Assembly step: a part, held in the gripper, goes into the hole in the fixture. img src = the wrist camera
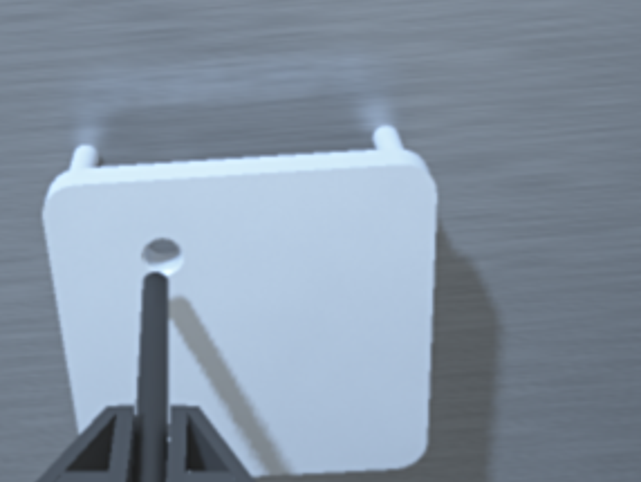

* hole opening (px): [162, 256]
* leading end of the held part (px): [155, 283]
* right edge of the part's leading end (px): [169, 283]
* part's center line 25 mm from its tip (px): [153, 364]
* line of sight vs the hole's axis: 30 degrees
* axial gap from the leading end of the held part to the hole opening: 4 mm
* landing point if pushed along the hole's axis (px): [156, 270]
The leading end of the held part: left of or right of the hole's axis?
left
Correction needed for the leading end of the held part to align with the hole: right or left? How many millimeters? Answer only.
1 mm right
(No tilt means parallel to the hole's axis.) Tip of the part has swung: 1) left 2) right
1
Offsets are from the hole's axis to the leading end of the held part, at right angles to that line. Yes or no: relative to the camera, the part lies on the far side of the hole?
Yes
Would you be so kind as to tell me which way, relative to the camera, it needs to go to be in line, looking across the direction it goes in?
Toward the camera
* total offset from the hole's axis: 3 mm
